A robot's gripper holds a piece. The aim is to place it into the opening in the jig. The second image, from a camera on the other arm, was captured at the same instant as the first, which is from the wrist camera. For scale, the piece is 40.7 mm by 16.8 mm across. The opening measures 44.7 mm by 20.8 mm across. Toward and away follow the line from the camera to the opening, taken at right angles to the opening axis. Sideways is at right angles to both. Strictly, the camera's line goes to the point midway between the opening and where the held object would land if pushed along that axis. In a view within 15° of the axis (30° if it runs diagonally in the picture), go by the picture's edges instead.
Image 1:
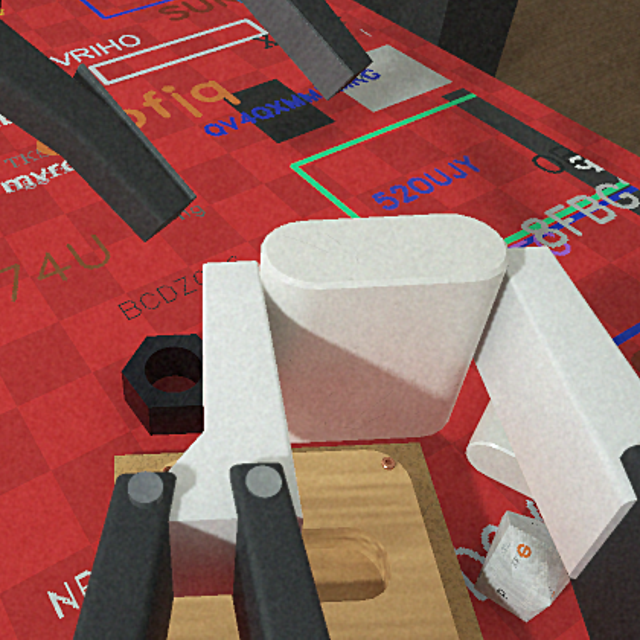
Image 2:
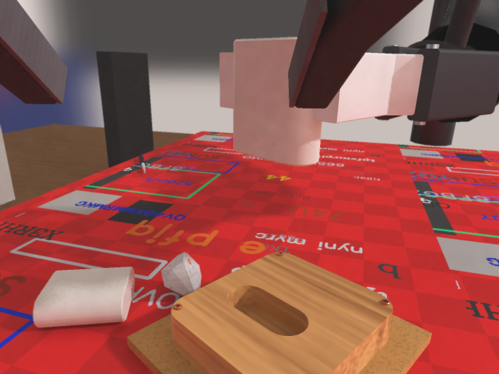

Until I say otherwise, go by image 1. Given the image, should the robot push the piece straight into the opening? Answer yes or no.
Yes. It's lined up and straight, so guide it straight in.
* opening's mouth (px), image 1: (309, 564)
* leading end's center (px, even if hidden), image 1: (348, 407)
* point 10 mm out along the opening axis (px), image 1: (313, 547)
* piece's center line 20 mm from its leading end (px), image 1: (362, 343)
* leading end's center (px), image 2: (273, 155)
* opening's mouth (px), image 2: (265, 308)
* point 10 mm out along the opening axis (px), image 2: (266, 290)
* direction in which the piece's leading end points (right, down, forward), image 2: [-0.01, 0.94, 0.34]
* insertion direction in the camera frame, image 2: [-0.01, 0.95, 0.33]
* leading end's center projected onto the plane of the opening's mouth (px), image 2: (267, 307)
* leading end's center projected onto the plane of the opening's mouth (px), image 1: (310, 568)
